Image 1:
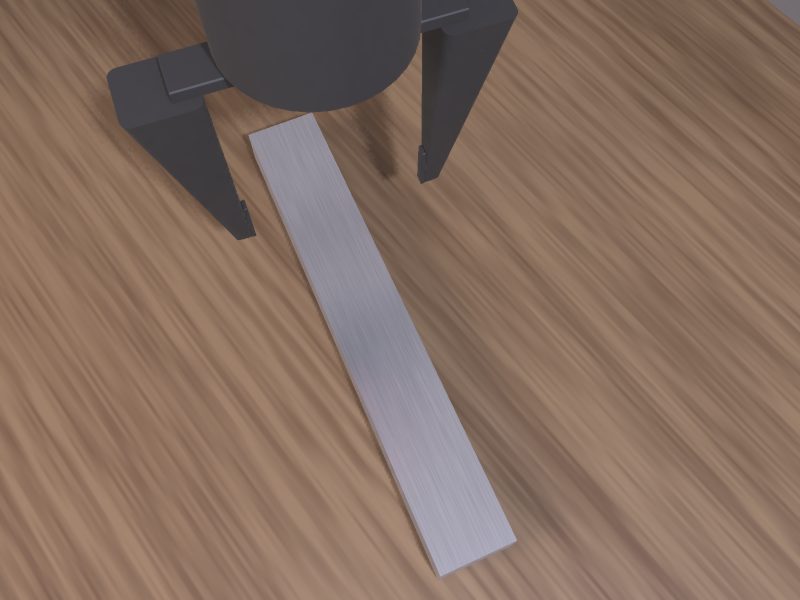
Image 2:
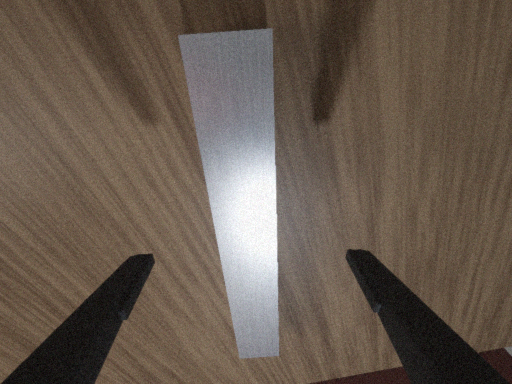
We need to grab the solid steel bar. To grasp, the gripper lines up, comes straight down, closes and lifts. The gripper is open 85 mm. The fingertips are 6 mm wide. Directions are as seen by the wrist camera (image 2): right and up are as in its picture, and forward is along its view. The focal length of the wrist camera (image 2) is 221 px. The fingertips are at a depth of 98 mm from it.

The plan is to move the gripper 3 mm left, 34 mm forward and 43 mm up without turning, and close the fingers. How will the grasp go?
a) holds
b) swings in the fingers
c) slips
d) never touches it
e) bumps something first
b

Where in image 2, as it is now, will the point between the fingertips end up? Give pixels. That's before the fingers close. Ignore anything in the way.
(247, 167)

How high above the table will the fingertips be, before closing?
13 mm

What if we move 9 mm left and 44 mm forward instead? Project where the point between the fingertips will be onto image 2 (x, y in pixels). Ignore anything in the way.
(239, 235)

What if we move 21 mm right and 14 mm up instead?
(298, 224)
